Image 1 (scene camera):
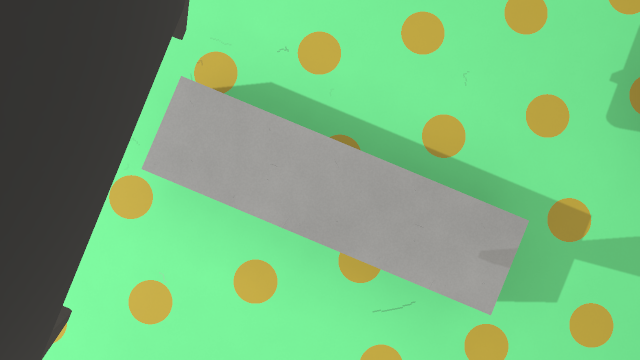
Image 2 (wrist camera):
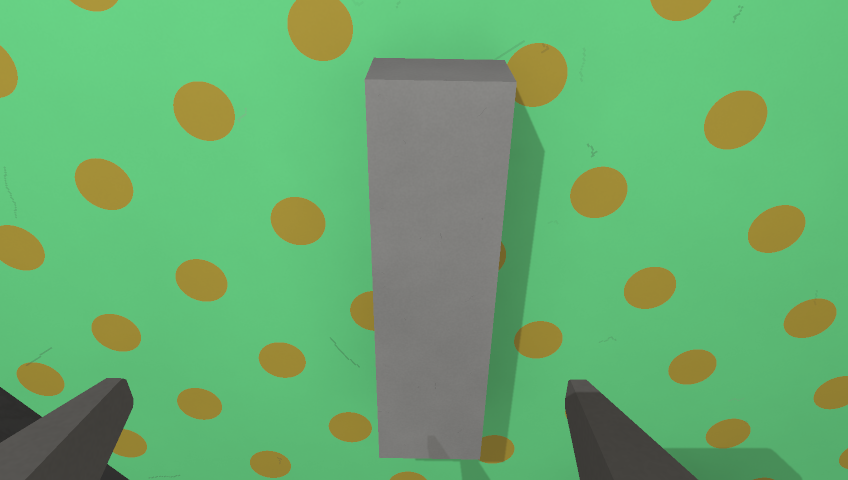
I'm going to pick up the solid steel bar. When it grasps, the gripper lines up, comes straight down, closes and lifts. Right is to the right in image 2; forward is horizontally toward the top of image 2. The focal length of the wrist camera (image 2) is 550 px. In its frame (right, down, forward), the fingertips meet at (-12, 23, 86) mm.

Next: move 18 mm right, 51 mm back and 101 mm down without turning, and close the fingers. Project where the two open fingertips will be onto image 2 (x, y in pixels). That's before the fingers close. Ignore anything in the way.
(348, 288) and (537, 289)

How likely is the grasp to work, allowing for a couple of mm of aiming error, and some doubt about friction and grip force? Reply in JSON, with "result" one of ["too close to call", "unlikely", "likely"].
{"result": "likely"}
